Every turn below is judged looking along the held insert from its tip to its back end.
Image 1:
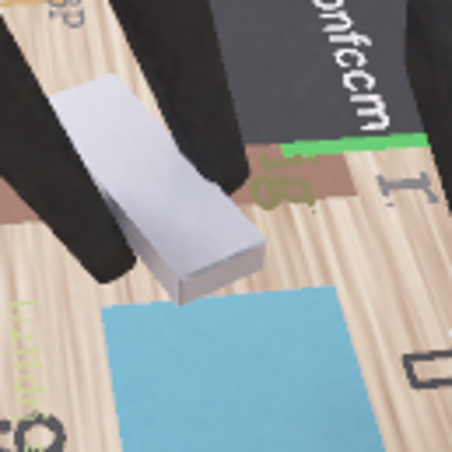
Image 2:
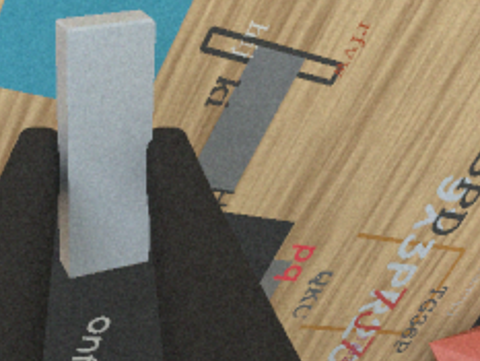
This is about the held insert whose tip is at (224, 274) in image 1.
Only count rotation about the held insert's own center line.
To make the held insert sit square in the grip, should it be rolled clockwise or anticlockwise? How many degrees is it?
20 degrees anticlockwise
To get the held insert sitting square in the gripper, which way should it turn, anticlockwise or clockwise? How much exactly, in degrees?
20 degrees anticlockwise
